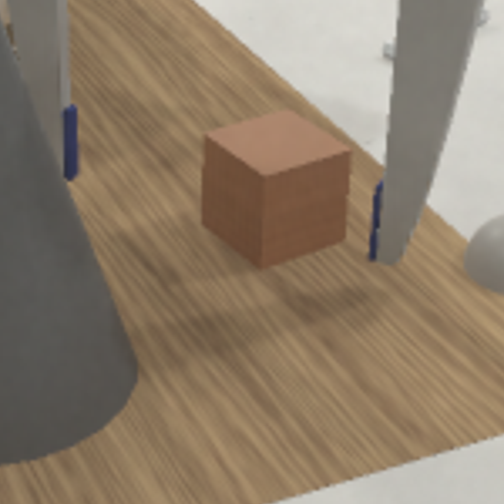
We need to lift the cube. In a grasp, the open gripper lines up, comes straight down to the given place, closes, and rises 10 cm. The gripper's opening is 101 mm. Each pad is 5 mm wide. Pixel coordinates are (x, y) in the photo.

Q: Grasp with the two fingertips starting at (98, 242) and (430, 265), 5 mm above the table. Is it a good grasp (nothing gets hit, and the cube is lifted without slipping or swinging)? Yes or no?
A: No
